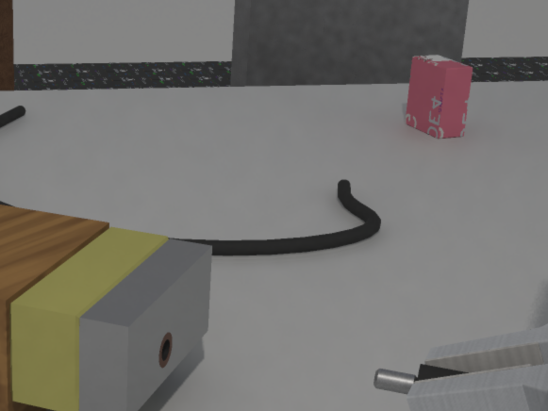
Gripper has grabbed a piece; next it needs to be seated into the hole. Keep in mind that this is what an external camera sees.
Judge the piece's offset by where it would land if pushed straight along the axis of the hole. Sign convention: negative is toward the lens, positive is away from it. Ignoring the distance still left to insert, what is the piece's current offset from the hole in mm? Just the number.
-1.7
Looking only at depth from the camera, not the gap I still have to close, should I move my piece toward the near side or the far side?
Toward the far side.
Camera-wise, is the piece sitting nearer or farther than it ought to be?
nearer
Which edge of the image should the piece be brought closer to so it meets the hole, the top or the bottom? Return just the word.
bottom
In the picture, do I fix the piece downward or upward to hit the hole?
Fix it downward in the picture.
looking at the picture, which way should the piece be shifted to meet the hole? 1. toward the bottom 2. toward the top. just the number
1
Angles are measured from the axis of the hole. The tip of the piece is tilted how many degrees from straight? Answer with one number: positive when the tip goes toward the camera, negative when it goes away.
+5°
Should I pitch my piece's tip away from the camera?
Yes.
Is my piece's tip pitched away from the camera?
No.
